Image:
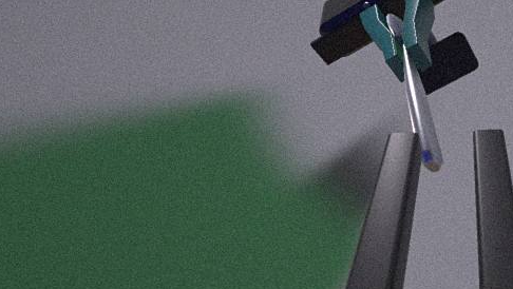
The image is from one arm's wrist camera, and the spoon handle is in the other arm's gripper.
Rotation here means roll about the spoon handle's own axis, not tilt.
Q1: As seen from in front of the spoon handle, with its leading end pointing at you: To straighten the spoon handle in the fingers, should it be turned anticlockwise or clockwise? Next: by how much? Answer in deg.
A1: Clockwise, 11°
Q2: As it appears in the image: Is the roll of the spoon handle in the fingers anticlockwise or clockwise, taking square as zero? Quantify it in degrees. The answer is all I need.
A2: Anticlockwise, 11°
